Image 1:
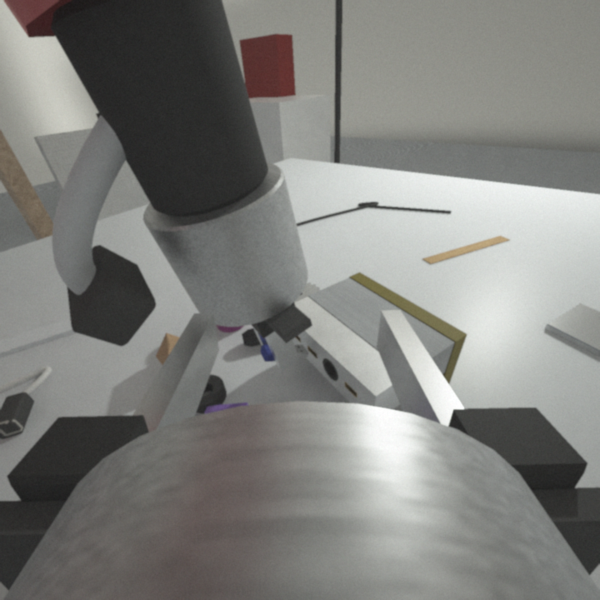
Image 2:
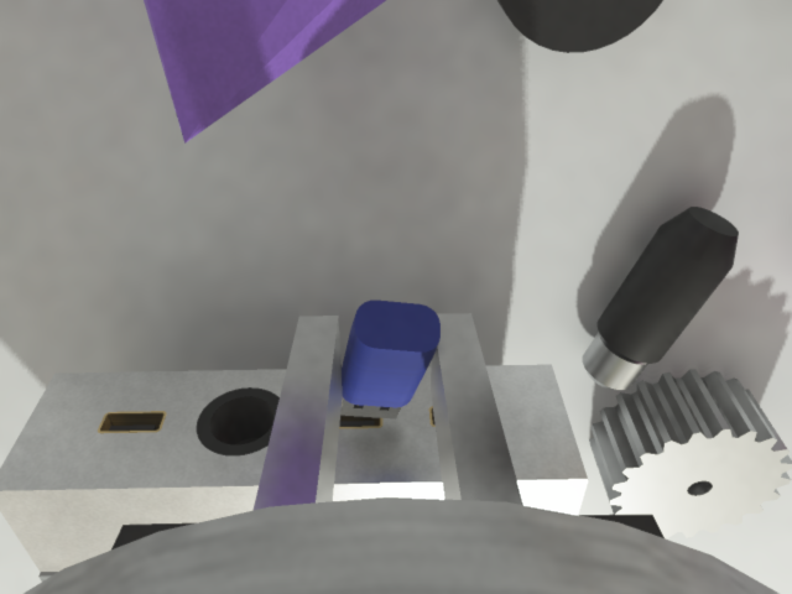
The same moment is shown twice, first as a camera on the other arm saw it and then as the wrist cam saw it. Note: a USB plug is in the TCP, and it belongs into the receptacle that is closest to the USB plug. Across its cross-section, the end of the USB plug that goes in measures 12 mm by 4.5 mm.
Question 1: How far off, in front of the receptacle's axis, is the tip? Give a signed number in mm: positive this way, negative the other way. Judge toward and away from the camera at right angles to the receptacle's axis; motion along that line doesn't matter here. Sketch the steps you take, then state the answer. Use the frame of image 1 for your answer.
Image 1: tip at (305, 350), receptacle at (312, 352)
Image 2: tip at (368, 407), receptacle at (351, 418)
Let g be the gap along the axis, d the offset away from image 1's camera, and s the offset downward in image 1
s ≈ -3.6 mm
In image 1 it looks 4.8 mm out along the axis: 0.92 g + 0.39 d = 4.8
In image 2 it looks 3.6 mm across the axis (right is positive): 0.7 d - 0.72 s = 3.6
Solving: g = 4.6 mm, d = 1.4 mm
Answer: -1.4

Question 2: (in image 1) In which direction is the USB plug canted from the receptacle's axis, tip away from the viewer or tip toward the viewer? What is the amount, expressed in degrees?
away, 11°

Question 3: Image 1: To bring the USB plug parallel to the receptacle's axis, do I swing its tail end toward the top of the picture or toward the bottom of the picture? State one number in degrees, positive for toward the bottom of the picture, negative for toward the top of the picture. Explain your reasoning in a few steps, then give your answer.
Tip at (305, 350)
30 mm back along its center line: (271, 352)
If it were straight, that would be at (273, 367)
The difference has a component of 14.0 px toward the top of the picture
At about 1.29 px/mm, that's 14.0 / 1.29 = 10.9 mm
Its tail end leans asin(10.9 / 30) = 21° that way, so its tip points toward the bottom of the picture
Answer: 21

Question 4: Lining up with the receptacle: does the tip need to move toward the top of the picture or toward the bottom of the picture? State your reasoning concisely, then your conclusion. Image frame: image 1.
Tip at (305, 350), receptacle at (312, 352)
Gap along the axis ≈ 4.6 mm
Pushed straight in, it lands at (309, 348)
Its miss has a component of 4.4 px toward the top of the picture
Scale that way ≈ 1.22 px/mm
Offset = 4.4 / 1.22 = 3.6 mm
Answer: down
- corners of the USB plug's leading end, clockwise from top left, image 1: (302, 344), (309, 353), (307, 357), (301, 348)
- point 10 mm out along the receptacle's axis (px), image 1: (302, 357)
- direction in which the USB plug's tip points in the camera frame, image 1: [0.87, 0.03, 0.49]
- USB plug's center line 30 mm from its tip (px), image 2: (391, 343)
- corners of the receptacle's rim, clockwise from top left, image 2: (323, 409), (380, 408), (380, 426), (321, 427)
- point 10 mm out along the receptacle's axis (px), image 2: (349, 385)
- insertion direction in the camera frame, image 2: [0.01, 0.79, 0.61]
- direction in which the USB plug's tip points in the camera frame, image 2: [-0.16, 0.50, 0.85]
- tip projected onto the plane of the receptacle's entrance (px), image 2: (368, 421)

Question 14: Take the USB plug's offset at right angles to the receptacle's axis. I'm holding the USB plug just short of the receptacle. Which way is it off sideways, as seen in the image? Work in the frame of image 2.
Right.

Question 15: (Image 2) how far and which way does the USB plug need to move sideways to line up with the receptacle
3.6 mm left
